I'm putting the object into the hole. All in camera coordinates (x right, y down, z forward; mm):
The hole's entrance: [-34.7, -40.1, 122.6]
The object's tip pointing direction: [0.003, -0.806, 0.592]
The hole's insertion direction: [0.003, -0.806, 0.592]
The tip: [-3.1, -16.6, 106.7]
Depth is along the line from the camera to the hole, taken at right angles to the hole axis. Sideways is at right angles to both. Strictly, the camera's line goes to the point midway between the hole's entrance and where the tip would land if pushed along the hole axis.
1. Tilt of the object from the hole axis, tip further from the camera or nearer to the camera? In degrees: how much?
0°
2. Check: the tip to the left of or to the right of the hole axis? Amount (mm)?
31 mm right
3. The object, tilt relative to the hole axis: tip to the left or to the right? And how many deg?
0°
